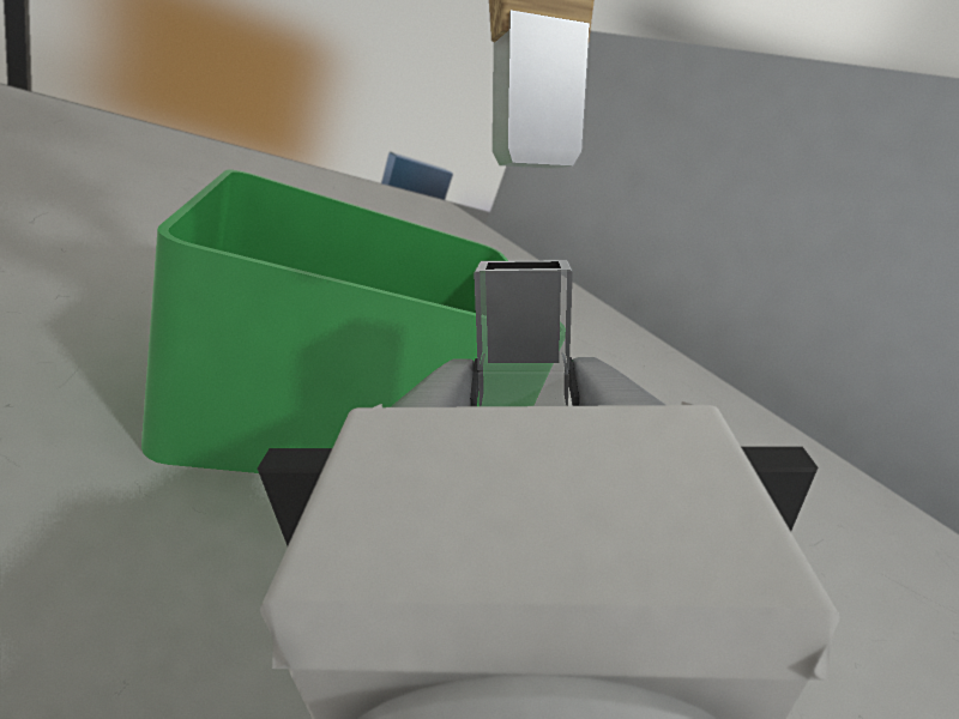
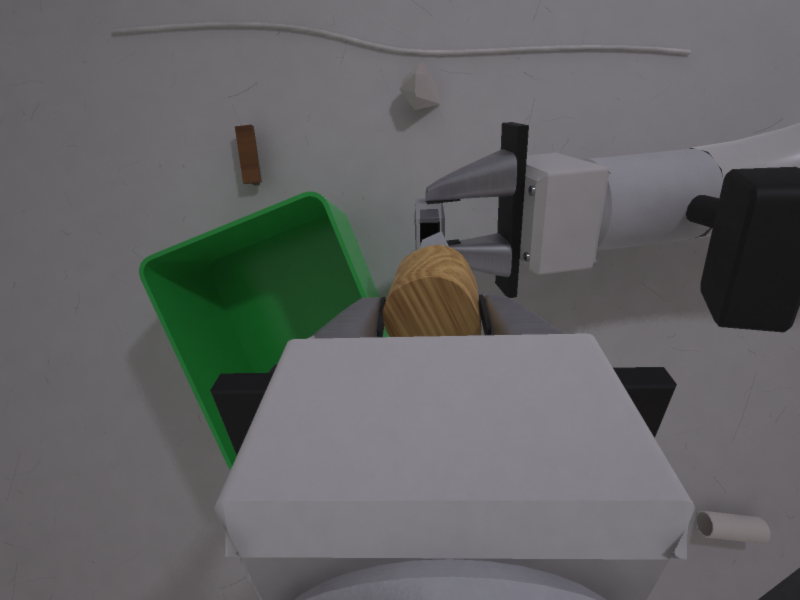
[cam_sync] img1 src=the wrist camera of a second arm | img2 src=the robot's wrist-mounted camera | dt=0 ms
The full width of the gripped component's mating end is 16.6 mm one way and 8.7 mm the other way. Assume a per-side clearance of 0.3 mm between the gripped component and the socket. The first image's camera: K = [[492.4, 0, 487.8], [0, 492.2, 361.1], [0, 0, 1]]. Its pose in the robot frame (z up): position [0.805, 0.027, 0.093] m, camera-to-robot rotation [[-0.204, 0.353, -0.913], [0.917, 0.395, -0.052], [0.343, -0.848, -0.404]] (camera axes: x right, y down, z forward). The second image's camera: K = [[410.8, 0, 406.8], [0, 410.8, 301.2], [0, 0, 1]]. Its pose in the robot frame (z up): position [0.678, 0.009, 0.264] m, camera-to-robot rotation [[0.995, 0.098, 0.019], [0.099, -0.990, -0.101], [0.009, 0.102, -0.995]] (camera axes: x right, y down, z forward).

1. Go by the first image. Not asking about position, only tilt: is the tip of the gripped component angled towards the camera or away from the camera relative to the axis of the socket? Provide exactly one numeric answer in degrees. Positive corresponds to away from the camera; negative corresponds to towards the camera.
-4.7
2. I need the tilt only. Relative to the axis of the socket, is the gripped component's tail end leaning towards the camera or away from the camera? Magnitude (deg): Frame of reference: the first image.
away, 4.7°
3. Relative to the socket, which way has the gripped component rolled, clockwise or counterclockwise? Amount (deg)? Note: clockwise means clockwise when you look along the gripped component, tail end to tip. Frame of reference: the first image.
counterclockwise, 24.6°
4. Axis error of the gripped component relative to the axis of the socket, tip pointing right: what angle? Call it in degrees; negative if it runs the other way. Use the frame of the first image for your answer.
-1.8
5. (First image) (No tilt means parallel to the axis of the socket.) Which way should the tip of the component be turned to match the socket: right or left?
Right
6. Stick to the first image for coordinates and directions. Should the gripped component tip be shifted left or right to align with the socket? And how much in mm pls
left, 2.8 mm
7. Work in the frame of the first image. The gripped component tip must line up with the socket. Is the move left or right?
left
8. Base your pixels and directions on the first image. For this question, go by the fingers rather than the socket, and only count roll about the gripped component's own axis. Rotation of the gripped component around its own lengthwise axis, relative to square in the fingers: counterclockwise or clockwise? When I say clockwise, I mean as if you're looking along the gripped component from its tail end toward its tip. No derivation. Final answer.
counterclockwise
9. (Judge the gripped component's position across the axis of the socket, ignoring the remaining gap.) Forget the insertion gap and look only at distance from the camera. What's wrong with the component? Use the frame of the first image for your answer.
Too close to the camera.
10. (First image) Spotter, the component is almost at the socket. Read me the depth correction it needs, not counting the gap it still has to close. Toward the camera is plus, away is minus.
-4.0 mm
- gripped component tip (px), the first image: [535, 165]
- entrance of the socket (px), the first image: [523, 265]
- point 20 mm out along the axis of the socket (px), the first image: [522, 174]
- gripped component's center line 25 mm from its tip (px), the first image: [540, 30]
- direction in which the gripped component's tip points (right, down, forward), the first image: [-0.01, 0.96, 0.28]
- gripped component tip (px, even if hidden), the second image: [440, 250]
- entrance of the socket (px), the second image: [430, 240]
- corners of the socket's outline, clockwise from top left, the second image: [419, 222], [439, 222], [440, 256], [420, 257]
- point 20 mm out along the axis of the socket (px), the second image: [431, 255]
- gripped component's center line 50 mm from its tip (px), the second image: [434, 303]
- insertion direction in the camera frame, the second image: [0.03, -0.47, 0.88]
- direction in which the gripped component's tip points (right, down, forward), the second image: [0.11, -0.44, 0.89]
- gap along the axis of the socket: 21.6 mm
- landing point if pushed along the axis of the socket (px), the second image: [438, 234]
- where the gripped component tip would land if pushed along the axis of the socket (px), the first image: [535, 268]
